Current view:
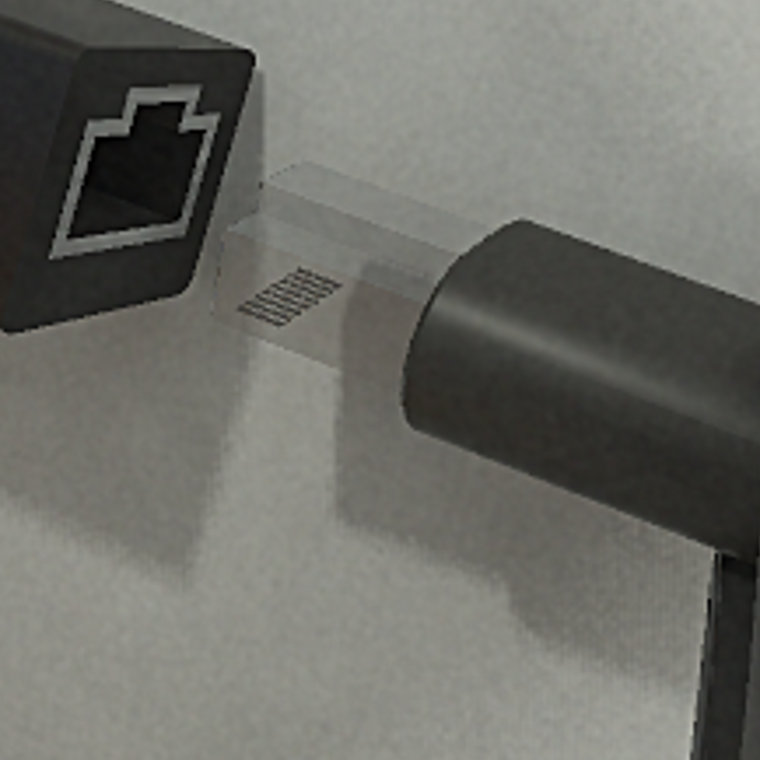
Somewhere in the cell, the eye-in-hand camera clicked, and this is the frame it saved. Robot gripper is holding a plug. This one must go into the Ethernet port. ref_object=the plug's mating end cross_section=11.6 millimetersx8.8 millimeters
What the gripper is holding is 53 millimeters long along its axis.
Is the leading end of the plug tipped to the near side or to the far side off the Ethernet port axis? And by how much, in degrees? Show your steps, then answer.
Leading end at (268, 242)
30 mm back along its center line: (675, 397)
If it were straight, that would be at (672, 399)
The difference has a component of 2.2 px to the far side
At about 3.43 px/mm, that's 2.2 / 3.43 = 0.6 mm
Its rear end leans asin(0.6 / 30) = 1° that way, so its leading end points to the near side
Answer: 1 degree to the near side

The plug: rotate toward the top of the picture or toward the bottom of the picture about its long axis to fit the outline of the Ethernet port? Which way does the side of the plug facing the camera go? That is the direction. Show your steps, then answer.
Across its leading end, its midline runs from (259, 300) to (277, 184)
Matched to the Ethernet port, that would run from (250, 304) to (286, 181)
So it's rolled about 14° toward the bottom of the picture
Answer: up
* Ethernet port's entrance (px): (139, 181)
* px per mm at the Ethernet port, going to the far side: 8.3
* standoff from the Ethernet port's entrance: 10.7 mm
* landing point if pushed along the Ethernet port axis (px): (135, 191)
